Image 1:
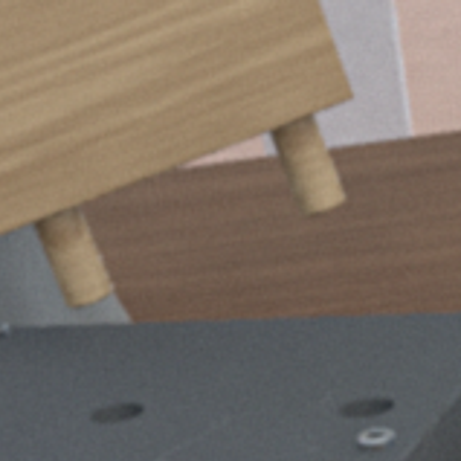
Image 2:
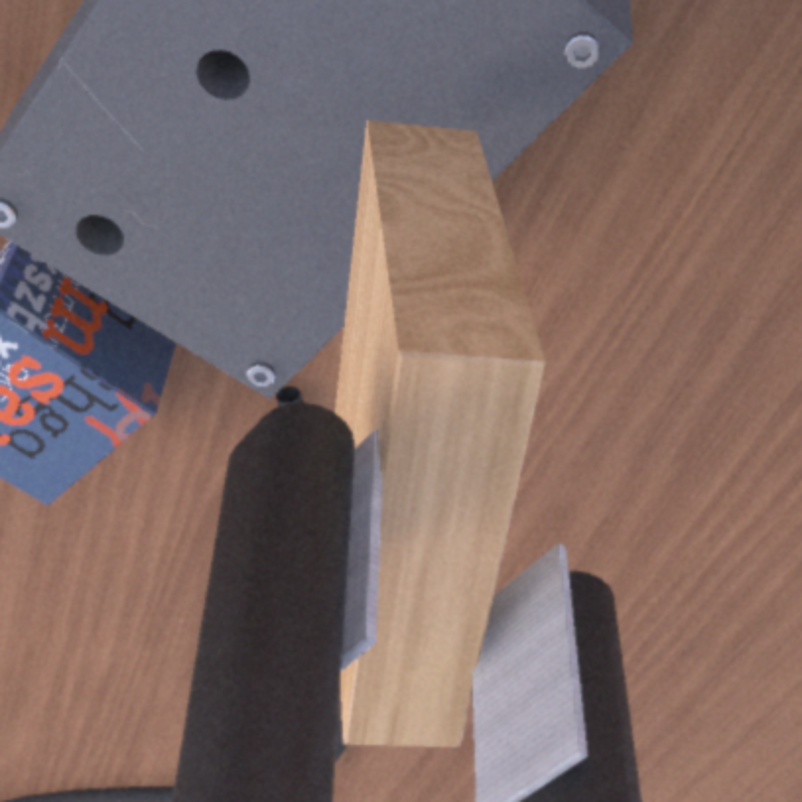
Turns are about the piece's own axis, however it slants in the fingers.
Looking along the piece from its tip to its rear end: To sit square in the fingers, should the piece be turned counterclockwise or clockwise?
counterclockwise
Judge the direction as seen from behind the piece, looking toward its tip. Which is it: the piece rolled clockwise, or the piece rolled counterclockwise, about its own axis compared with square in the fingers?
counterclockwise
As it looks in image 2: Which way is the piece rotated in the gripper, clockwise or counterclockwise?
counterclockwise
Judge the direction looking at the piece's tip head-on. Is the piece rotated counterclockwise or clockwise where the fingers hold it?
clockwise
